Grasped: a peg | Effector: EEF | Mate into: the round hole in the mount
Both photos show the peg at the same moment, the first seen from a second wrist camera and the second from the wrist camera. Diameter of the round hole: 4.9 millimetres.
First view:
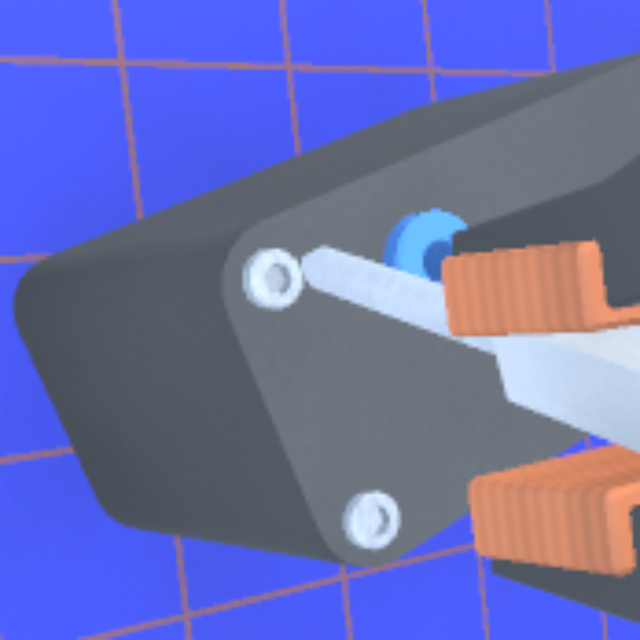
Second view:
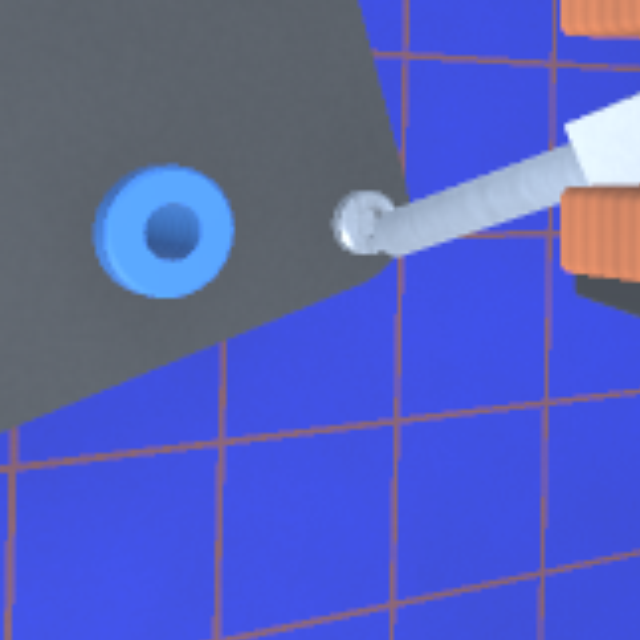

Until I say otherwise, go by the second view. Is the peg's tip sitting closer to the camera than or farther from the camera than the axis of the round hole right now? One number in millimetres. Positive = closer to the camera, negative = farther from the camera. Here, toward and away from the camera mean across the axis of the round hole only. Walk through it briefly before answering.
The second view: tip at (381, 238), round hole at (173, 232)
The first view: tip at (310, 263), round hole at (441, 262)
Let g be the gap along the axis, d the offset away from the second view's camera, and s the offset downward in the second view
s ≈ -1.7 mm
In the second view it looks 17.3 mm out along the axis: 0.39 g + 0.92 d + 0.01 s = 17.3
In the first view it looks -12.4 mm out along the axis: 0.59 g - 0.8 d + 0.13 s = -12.4
Solving: g = 3.1 mm, d = 17.5 mm
=> -17.5

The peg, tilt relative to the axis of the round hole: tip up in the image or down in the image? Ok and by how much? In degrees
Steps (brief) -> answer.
Tip at (381, 238)
30 mm back along its center line: (586, 166)
If it were straight, that would be at (586, 263)
The difference has a component of 96.6 px up in the image
At about 13.42 px/mm, that's 96.6 / 13.42 = 7.2 mm
Its rear end leans asin(7.2 / 30) = 14° that way, so its tip points down in the image
=> 14° down
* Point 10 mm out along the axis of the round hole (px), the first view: (501, 256)
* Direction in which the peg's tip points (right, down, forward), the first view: [-0.66, -0.24, 0.71]
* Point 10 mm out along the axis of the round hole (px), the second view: (225, 239)
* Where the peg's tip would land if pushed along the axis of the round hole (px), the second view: (363, 236)
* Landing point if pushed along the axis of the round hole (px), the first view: (293, 265)
